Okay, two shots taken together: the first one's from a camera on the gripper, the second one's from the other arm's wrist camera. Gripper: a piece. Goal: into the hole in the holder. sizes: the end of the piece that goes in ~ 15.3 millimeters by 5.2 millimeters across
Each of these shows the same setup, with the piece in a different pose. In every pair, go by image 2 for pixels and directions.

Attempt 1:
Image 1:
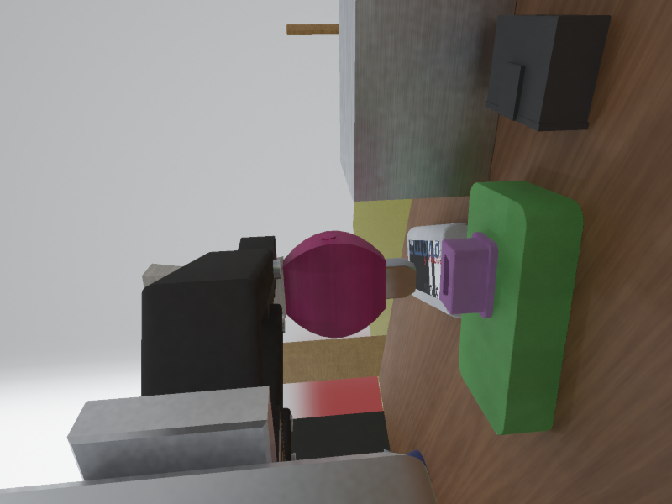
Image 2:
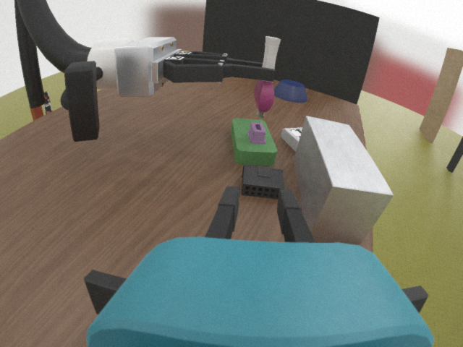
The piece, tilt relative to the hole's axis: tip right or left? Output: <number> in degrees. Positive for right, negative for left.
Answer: -0.3
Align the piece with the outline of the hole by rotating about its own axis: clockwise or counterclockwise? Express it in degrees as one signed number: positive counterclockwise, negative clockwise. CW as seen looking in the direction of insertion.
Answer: 0.0
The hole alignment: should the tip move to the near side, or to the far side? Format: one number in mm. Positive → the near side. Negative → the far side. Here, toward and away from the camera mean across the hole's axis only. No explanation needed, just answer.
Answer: 0.1
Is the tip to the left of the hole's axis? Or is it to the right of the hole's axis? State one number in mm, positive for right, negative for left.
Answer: -0.2
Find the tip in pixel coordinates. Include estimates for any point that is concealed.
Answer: [259, 117]
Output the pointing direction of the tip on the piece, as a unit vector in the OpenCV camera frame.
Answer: [-0.10, 0.79, 0.60]

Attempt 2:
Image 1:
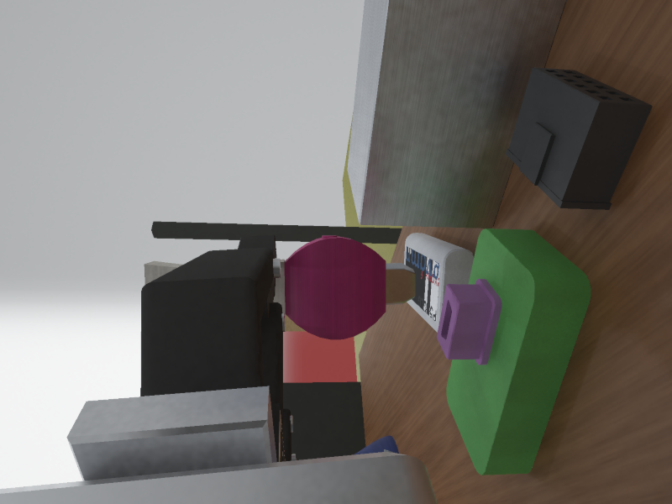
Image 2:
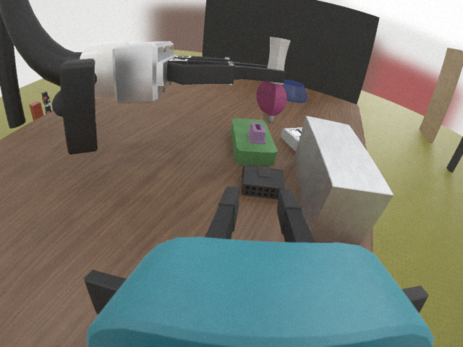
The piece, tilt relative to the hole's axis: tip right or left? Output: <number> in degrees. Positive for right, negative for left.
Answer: 0.7
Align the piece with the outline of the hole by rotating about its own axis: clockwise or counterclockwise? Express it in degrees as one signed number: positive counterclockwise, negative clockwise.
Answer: -21.4
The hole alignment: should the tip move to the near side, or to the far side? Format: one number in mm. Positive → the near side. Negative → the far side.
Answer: -10.3
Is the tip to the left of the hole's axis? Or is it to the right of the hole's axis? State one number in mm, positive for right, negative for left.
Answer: 8.6
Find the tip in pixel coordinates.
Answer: [266, 122]
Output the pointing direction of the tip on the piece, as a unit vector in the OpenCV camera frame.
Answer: [-0.09, 0.81, 0.58]
